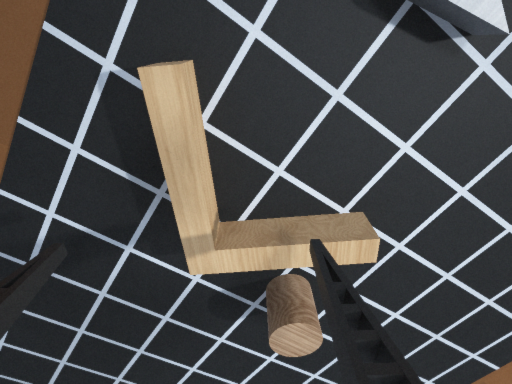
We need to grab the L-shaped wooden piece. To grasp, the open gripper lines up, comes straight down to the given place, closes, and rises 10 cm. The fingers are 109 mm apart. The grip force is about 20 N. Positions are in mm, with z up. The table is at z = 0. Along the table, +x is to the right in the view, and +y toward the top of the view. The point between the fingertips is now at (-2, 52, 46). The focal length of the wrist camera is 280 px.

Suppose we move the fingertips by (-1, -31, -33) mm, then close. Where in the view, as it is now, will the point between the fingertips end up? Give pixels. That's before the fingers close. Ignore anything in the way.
(203, 251)

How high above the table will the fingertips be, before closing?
13 mm

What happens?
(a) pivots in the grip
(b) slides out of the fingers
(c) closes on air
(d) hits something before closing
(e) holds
d

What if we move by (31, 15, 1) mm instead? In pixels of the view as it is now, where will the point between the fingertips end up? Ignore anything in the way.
(257, 220)

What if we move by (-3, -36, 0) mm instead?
(190, 301)

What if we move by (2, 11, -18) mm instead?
(197, 205)
